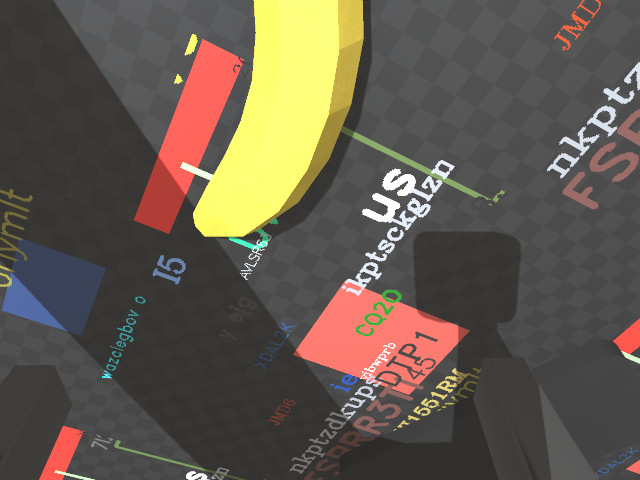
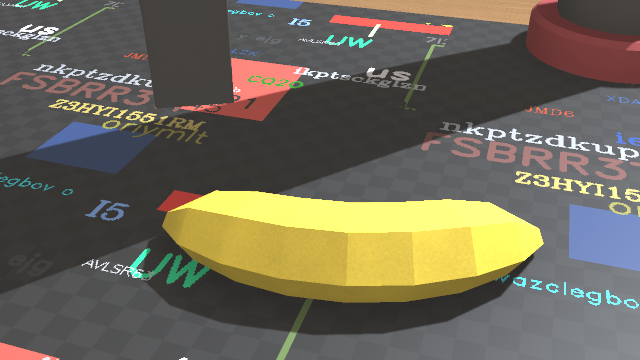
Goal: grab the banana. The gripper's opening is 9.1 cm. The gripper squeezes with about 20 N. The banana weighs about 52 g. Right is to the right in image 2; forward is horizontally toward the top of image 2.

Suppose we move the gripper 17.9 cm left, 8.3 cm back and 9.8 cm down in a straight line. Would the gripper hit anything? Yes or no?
Yes
